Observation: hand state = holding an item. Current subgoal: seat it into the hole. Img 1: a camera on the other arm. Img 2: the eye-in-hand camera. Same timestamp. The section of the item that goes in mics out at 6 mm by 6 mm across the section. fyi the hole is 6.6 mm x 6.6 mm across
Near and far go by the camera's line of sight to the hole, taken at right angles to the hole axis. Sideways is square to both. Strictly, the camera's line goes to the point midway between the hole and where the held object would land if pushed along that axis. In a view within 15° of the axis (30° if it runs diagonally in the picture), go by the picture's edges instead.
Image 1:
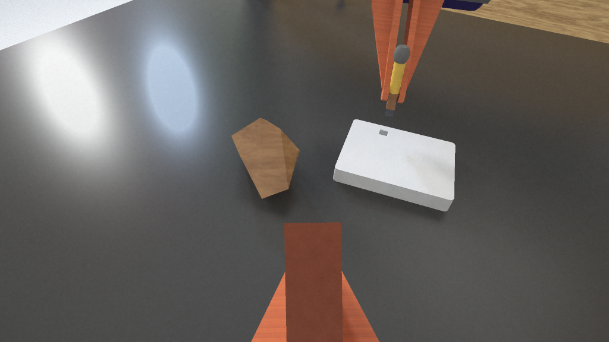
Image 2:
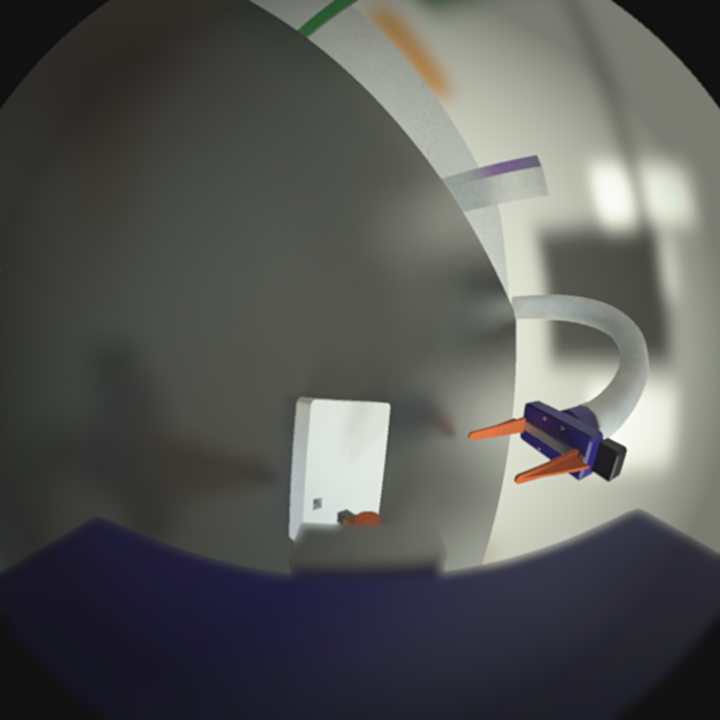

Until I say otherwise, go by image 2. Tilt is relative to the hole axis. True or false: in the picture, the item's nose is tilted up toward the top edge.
True
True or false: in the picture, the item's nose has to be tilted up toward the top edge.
False
